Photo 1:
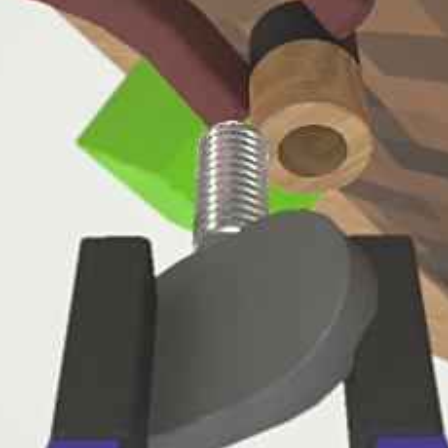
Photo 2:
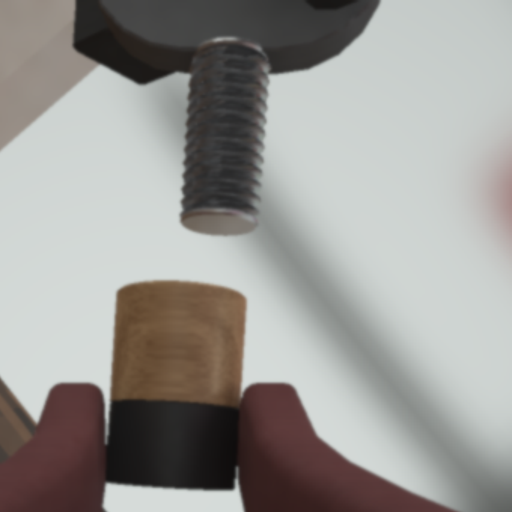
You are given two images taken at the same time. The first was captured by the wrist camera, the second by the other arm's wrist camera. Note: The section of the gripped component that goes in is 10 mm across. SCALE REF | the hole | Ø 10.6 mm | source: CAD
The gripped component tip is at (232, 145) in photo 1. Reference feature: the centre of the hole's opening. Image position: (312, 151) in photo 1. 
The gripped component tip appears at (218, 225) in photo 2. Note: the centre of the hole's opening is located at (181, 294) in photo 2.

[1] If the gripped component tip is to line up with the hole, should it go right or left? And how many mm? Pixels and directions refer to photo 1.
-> right, 11.5 mm
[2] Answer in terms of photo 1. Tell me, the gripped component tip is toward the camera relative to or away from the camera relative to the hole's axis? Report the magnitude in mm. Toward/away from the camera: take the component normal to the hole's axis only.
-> toward, 7.4 mm
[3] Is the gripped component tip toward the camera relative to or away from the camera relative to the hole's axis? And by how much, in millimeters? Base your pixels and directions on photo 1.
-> toward, 7.4 mm
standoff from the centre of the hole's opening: 6.0 mm
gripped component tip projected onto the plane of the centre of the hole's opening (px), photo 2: (215, 274)
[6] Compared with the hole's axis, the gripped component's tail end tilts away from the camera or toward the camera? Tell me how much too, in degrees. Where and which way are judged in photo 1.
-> 0°
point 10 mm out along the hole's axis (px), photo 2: (186, 223)
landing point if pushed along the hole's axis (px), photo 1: (232, 118)
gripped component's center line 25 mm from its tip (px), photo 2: (233, 20)
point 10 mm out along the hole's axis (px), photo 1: (316, 199)
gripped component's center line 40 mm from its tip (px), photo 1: (230, 385)
